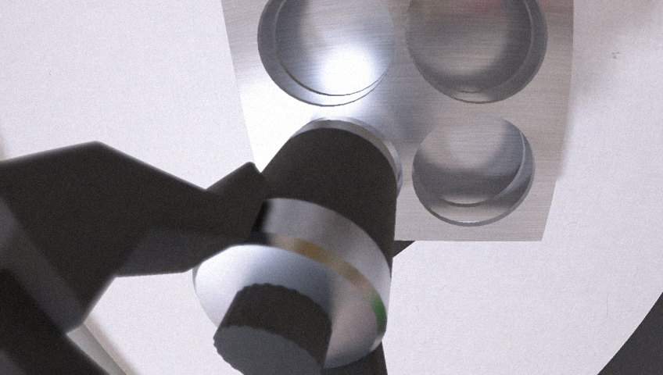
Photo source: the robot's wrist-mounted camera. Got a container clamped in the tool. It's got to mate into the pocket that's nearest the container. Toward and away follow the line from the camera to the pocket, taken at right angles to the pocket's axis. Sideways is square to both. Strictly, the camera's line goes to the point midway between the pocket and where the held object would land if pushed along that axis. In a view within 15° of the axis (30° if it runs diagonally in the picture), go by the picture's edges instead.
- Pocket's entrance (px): (340, 174)
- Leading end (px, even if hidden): (336, 176)
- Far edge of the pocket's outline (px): (321, 218)
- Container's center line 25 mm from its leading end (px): (323, 210)
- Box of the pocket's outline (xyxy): [282, 116, 402, 224]
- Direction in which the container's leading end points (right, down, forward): [0.18, -0.51, 0.84]
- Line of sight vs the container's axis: 29.7°
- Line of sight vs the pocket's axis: 31.0°
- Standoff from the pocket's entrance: 11.0 mm
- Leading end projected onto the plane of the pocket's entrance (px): (341, 163)
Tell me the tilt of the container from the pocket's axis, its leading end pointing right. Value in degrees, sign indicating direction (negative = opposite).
-1.4
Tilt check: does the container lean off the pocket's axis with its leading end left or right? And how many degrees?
1.4° left
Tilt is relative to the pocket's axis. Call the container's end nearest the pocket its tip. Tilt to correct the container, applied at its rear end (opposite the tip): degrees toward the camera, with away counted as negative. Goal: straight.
-1.7°
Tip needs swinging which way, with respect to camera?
Toward the camera.
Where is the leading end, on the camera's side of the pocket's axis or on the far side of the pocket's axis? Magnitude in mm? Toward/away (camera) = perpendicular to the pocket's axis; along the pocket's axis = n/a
5.2 mm to the camera's side
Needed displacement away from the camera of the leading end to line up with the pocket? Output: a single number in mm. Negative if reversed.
5.2
